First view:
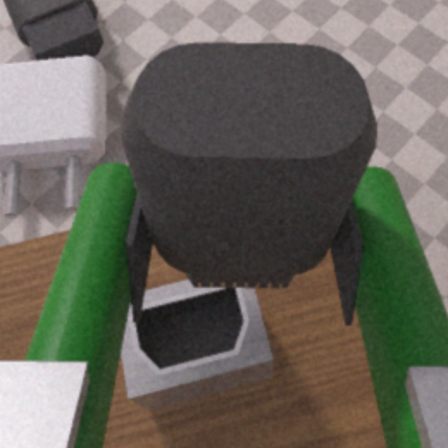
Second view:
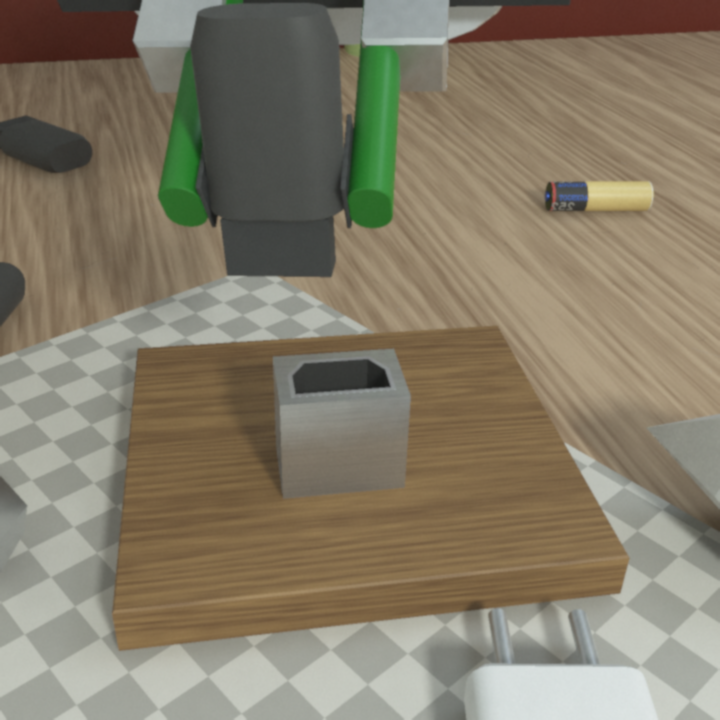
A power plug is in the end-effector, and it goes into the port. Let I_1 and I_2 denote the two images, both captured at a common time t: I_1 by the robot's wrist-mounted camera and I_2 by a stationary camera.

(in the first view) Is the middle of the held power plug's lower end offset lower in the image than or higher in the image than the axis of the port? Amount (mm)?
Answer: Higher, 6.8 mm

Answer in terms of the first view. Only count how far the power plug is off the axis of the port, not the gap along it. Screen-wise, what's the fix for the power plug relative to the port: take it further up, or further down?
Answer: Take it further down on the screen.

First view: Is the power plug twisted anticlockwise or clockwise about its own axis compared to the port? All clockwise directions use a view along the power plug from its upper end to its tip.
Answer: Clockwise

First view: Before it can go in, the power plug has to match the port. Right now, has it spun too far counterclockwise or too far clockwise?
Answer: clockwise
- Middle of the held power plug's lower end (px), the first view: [240, 252]
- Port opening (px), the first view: [190, 328]
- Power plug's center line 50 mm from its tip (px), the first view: [249, 121]
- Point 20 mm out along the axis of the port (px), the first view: [180, 308]
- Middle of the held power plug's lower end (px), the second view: [284, 263]
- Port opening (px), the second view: [339, 375]
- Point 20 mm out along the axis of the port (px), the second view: [340, 307]
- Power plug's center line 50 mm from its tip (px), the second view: [264, 39]
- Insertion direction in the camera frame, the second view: [-0.03, 0.84, 0.54]
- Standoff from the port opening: 34.6 mm
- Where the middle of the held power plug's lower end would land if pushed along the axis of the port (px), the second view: [287, 387]
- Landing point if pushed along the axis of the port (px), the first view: [245, 297]

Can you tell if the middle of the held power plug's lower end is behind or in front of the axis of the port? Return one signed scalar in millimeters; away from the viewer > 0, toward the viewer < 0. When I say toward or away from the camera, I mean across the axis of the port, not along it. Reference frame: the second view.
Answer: -5.1

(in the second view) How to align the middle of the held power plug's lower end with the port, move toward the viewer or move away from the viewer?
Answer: Away
